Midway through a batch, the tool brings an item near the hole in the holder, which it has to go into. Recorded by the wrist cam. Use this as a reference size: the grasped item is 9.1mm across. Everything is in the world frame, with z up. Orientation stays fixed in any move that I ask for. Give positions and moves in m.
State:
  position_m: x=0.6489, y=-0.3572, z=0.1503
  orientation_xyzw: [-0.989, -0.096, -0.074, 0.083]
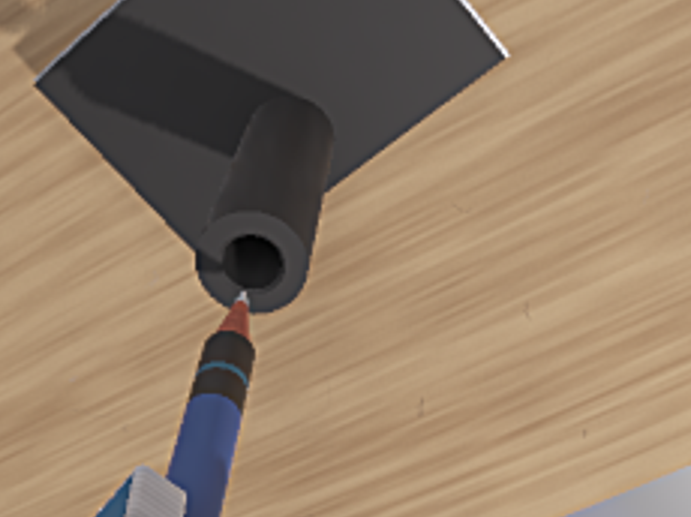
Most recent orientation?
[-0.989, -0.096, -0.074, 0.083]
